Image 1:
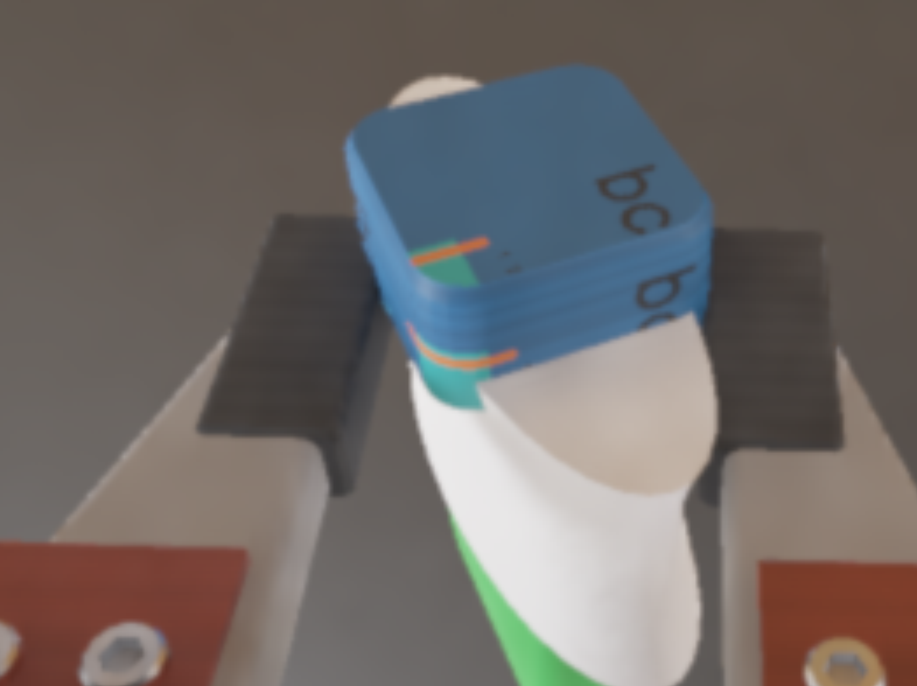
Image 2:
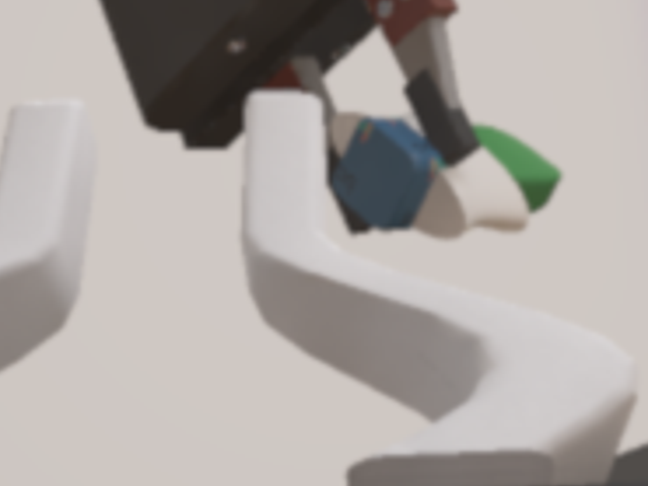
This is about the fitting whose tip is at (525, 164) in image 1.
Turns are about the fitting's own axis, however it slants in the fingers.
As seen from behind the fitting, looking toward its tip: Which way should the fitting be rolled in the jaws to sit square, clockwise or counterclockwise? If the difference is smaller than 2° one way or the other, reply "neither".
counterclockwise

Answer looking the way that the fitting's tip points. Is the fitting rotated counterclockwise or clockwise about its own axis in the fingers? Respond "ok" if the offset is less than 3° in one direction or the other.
clockwise

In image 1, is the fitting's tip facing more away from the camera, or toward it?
toward

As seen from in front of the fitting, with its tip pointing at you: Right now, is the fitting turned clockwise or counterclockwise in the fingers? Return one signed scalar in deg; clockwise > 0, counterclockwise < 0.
-27
